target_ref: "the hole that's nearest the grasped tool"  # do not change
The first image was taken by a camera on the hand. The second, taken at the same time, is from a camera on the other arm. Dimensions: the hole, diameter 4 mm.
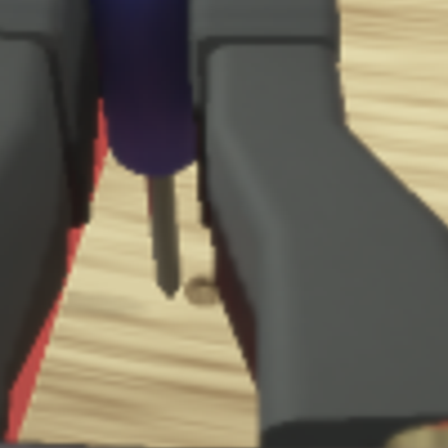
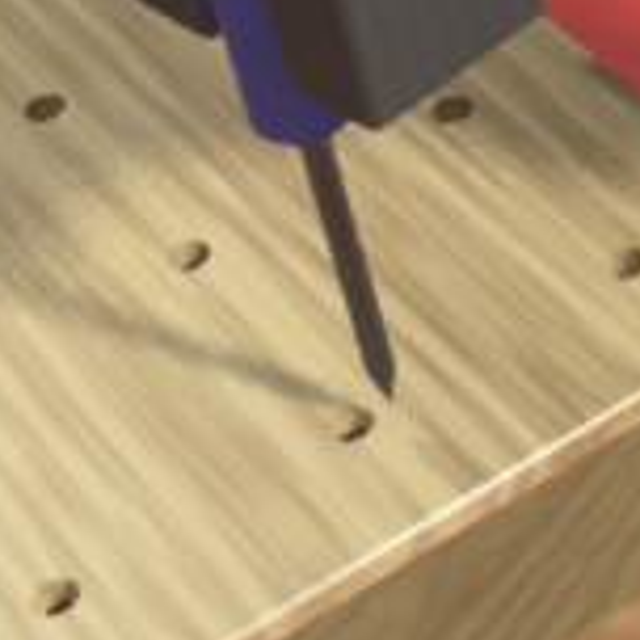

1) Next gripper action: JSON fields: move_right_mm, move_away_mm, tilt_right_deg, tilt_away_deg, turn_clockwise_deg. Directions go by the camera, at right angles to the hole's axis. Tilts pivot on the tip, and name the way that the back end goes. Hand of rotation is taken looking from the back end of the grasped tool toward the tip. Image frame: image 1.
{"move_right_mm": 3.3, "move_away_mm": 2.0, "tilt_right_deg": -1, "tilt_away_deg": 1, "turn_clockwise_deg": 0}
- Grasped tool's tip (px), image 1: (170, 298)
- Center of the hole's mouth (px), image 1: (203, 290)
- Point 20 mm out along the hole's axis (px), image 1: (193, 187)
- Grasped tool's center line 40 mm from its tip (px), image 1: (150, 66)
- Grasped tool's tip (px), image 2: (390, 400)
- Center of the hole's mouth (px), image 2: (350, 424)
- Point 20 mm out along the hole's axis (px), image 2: (294, 240)
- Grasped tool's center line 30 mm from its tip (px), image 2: (303, 103)
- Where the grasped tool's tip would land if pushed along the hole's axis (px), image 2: (397, 423)
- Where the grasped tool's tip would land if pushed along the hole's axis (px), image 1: (172, 310)
